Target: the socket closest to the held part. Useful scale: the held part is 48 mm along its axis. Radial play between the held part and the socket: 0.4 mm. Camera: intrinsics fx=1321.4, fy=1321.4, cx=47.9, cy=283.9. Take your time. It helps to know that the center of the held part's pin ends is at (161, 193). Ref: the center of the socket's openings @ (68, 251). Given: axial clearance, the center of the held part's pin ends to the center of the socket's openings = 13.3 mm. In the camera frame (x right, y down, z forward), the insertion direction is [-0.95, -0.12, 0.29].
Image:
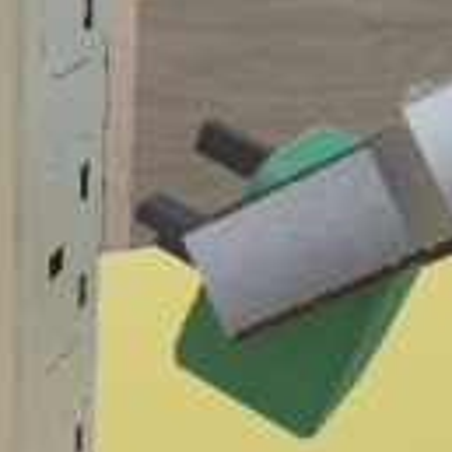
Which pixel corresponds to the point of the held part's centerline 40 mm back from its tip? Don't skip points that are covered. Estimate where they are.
(347, 296)

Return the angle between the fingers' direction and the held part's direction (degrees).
53°

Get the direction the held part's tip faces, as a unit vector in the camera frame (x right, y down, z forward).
[-0.82, -0.49, 0.30]

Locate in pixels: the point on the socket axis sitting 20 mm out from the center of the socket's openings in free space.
(174, 263)

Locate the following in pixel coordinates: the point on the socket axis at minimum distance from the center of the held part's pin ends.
(138, 259)

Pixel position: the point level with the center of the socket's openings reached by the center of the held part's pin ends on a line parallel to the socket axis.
(94, 187)

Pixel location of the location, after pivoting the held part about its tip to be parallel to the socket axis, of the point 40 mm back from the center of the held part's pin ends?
(375, 214)

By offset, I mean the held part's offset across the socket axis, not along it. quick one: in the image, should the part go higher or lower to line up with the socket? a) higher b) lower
b

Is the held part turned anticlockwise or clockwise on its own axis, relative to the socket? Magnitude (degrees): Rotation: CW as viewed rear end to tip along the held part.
anticlockwise, 3°

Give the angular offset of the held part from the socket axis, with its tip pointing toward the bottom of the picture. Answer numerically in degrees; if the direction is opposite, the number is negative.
-23

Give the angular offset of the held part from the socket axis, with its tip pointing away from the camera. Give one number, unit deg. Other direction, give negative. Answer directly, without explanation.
4

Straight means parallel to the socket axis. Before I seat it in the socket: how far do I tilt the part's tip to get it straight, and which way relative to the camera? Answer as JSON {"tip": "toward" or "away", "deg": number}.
{"tip": "toward", "deg": 4}

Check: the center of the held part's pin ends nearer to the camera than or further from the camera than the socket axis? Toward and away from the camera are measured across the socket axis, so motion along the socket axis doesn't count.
further
